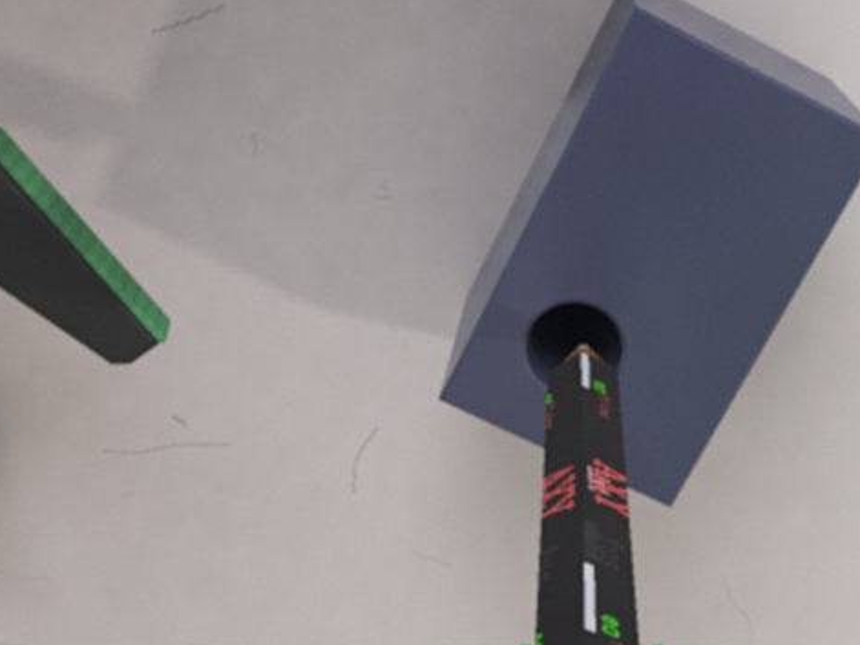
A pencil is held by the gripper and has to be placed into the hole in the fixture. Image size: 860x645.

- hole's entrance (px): [574, 350]
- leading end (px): [583, 348]
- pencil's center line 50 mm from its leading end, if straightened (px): [580, 497]
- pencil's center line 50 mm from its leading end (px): [585, 497]
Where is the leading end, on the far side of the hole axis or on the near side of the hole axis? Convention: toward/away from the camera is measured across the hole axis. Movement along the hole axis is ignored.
near side
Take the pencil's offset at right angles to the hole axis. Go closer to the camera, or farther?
Farther.
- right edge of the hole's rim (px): [622, 351]
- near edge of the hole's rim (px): [575, 303]
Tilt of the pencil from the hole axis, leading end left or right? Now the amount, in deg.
left, 0.7 deg
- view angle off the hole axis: 19.1 deg
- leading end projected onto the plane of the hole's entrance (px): [583, 344]
